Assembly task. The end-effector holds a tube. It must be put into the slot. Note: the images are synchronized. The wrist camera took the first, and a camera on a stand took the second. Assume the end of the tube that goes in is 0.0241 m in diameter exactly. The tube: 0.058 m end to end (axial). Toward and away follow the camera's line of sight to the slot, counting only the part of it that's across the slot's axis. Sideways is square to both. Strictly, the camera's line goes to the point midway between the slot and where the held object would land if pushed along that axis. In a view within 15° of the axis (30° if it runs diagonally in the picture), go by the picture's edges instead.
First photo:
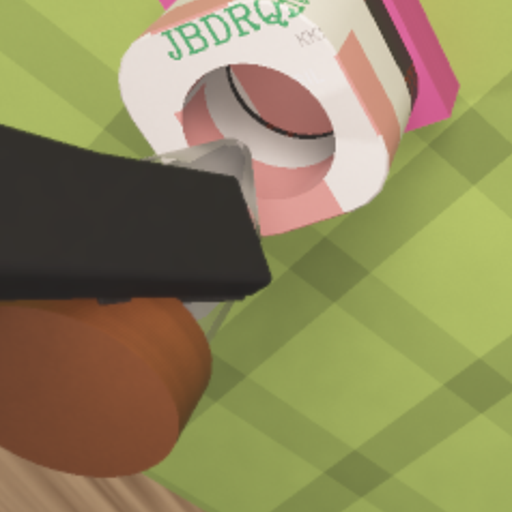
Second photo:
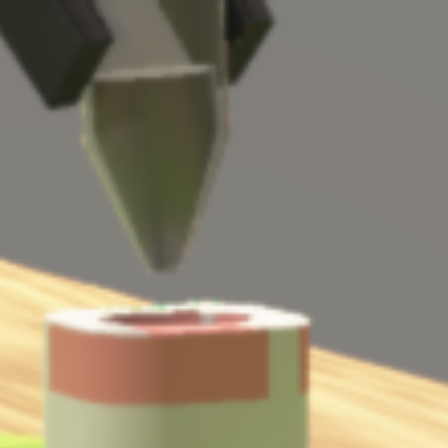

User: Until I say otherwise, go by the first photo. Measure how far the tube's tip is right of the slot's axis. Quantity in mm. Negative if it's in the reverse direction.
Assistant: -1.7

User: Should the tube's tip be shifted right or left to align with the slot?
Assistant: right

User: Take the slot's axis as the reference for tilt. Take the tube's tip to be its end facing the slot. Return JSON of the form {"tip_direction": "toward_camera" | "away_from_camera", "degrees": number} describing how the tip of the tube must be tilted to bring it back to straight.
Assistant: {"tip_direction": "away_from_camera", "degrees": 4}

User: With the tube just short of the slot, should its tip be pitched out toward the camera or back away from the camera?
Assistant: Back away from the camera

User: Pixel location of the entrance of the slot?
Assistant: (259, 134)

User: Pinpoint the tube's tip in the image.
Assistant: (233, 153)

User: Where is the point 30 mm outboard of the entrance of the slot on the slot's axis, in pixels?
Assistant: (199, 226)

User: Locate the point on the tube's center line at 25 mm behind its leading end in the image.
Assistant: (172, 239)

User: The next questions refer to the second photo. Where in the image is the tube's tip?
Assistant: (165, 270)

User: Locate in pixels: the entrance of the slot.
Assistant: (176, 318)

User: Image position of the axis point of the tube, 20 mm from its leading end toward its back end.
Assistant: (157, 148)

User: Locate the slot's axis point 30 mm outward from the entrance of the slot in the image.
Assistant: (175, 134)

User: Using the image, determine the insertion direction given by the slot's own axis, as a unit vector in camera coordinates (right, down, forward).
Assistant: [0.02, 0.96, 0.27]

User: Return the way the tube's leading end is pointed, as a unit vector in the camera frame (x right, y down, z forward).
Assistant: [0.07, 0.95, 0.30]

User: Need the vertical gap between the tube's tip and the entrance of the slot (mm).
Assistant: 7.8

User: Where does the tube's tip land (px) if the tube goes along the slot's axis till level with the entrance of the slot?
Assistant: (165, 318)

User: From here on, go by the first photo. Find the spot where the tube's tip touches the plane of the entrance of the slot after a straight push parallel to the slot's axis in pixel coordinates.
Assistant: (248, 132)
